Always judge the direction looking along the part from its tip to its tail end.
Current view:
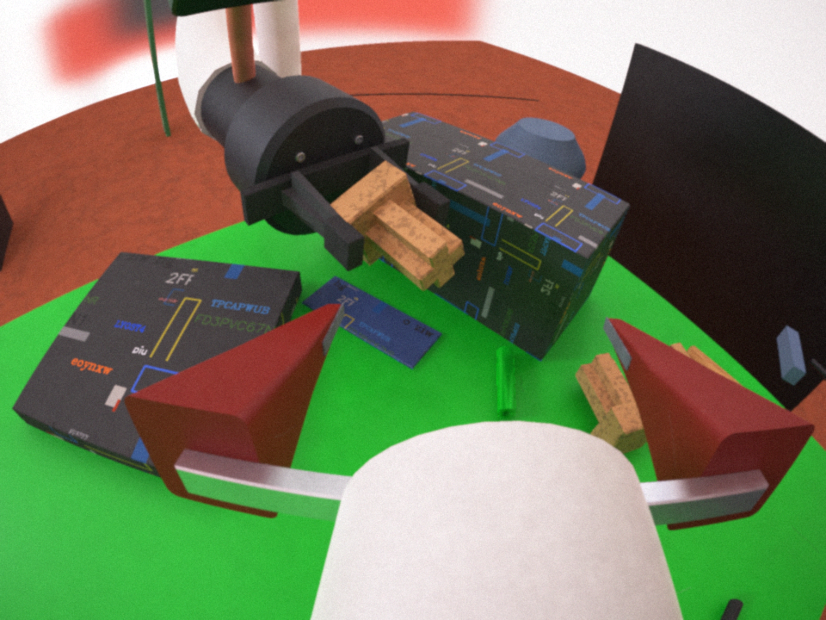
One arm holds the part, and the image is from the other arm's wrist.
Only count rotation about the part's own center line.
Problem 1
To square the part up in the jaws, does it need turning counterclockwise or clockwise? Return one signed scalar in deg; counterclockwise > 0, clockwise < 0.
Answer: -24
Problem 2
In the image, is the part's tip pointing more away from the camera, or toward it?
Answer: Toward
